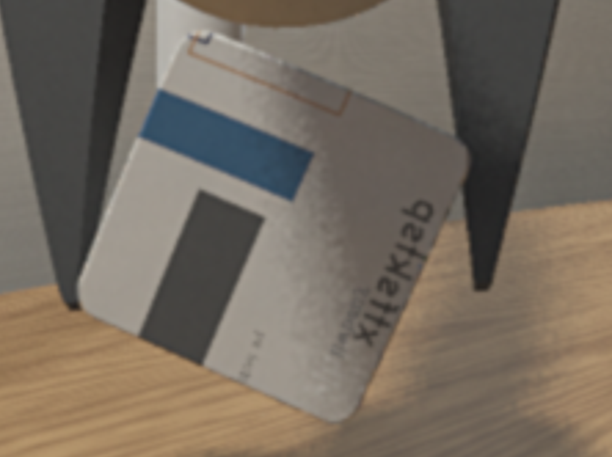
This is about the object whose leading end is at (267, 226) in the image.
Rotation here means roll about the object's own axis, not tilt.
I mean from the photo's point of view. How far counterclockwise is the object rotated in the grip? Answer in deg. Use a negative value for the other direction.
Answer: -27
